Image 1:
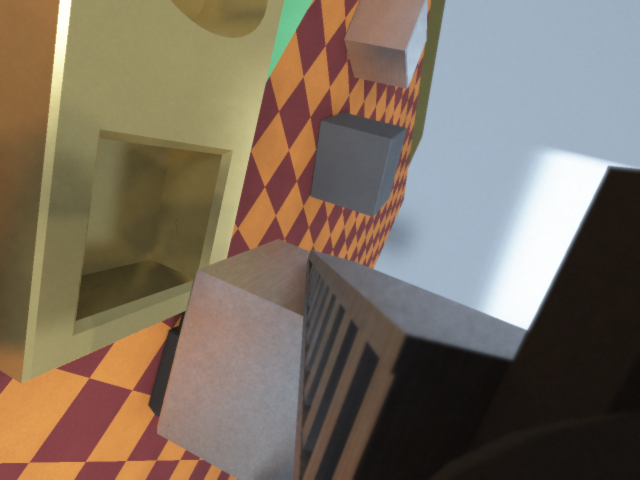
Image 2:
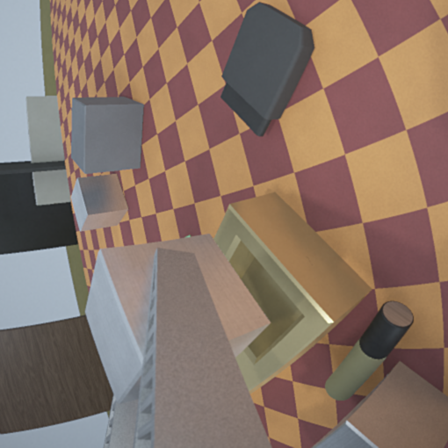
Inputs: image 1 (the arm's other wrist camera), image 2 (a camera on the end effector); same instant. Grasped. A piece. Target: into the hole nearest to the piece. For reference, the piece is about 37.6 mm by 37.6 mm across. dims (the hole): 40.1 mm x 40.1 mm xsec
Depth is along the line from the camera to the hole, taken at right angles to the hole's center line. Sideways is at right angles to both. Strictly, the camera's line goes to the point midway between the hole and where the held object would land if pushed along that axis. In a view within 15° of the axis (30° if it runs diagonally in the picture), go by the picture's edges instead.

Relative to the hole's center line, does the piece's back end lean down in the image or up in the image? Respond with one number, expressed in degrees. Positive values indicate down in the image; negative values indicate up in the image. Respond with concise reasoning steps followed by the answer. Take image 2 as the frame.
Leading end at (217, 306)
30 mm back along its center line: (137, 327)
If it were straight, that would be at (138, 334)
The difference has a component of 7.3 px up in the image
At about 3.12 px/mm, that's 7.3 / 3.12 = 2.3 mm
Its back end leans asin(2.3 / 30) = 4° that way, so its leading end points down in the image
=> -4
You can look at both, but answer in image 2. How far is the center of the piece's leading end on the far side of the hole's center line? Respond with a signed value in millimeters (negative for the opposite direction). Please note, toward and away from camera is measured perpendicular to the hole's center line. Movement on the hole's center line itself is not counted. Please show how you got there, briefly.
Image 2: leading end at (217, 306), hole at (246, 304)
Image 1: leading end at (223, 320), hole at (165, 228)
Let g be the gap along the axis, d the offset away from image 2's camera, and s the offset downward in image 2
s ≈ -4.0 mm
In image 2 it looks 9.2 mm out along the axis: 0.81 g + 0.59 d + 0.01 s = 9.2
In image 1 it looks 15.5 mm across the axis (down is positive): -1.0 d + 0.04 s = 15.5
Solving: g = 22.8 mm, d = -15.7 mm
=> -15.7
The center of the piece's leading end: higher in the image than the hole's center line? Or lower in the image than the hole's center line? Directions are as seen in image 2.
Higher
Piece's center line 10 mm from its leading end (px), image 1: (259, 337)
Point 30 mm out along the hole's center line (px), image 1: (266, 268)
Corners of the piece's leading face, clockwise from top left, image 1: (195, 270), (274, 240), (241, 351), (157, 426)
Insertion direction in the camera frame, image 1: [-0.90, -0.32, 0.28]
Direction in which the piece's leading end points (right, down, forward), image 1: [-0.91, -0.35, 0.21]
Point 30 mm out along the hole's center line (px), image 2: (185, 330)
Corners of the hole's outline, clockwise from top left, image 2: (237, 241), (298, 315), (253, 360), (206, 294)
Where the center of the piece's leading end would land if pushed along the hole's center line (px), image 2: (264, 285)
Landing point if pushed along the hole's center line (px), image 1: (151, 286)
